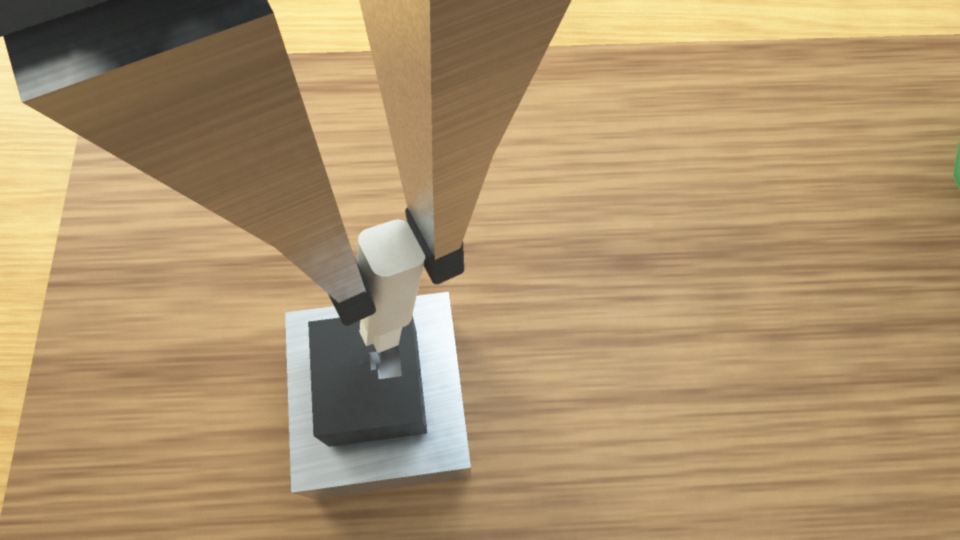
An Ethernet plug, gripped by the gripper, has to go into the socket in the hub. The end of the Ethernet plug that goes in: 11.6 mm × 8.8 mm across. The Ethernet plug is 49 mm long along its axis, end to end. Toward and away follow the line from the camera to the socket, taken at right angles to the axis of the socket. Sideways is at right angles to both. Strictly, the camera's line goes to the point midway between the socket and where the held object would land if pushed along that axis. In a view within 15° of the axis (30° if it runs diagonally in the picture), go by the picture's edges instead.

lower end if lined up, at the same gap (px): (381, 342)
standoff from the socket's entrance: 19.2 mm
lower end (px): (380, 332)
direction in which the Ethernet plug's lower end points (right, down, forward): [-0.18, 0.48, 0.86]

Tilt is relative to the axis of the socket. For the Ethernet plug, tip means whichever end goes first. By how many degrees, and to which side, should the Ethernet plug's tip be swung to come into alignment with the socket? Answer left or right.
12 degrees, right

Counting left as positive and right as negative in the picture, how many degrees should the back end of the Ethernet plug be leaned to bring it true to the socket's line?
12°
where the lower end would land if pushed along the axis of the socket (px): (387, 349)
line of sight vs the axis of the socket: 16 degrees

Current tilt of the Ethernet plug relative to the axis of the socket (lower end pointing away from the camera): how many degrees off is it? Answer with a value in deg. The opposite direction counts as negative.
-3

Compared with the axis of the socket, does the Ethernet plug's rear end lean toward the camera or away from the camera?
away
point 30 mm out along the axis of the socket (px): (376, 331)

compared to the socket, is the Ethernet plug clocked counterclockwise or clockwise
counterclockwise

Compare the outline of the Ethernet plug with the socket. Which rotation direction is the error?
Counterclockwise

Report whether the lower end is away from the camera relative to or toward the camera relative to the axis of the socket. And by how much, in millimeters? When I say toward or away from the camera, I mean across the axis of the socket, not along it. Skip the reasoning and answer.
away, 2.9 mm

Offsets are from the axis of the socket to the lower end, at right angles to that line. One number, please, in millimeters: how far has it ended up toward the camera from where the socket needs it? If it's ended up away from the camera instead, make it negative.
-2.9 mm
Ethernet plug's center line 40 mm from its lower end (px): (389, 266)
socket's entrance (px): (388, 358)
